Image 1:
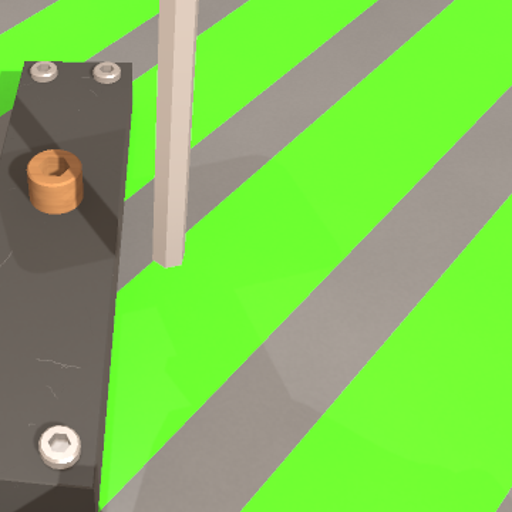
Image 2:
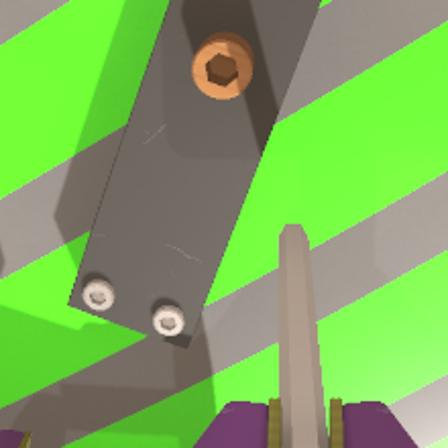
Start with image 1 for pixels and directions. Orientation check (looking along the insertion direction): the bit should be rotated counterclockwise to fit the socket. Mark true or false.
False
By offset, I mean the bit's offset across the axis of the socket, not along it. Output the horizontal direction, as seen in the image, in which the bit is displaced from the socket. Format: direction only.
right
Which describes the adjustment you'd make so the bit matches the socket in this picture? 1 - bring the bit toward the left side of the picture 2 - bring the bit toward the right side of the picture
1
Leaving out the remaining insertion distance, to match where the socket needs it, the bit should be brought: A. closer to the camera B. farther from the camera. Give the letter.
B
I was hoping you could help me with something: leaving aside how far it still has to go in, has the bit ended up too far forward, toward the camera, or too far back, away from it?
forward
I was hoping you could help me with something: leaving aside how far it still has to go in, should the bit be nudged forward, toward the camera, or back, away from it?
back
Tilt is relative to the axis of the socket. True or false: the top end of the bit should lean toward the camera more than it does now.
True
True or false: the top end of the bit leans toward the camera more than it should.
False
